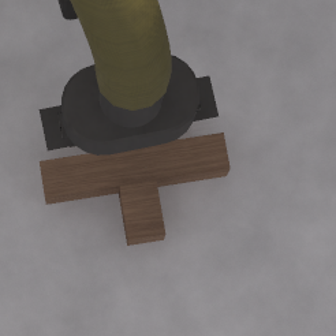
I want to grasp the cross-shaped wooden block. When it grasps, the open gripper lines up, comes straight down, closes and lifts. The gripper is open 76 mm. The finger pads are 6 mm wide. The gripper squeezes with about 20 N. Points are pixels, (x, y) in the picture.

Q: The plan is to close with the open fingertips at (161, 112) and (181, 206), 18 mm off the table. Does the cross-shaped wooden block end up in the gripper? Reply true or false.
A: true
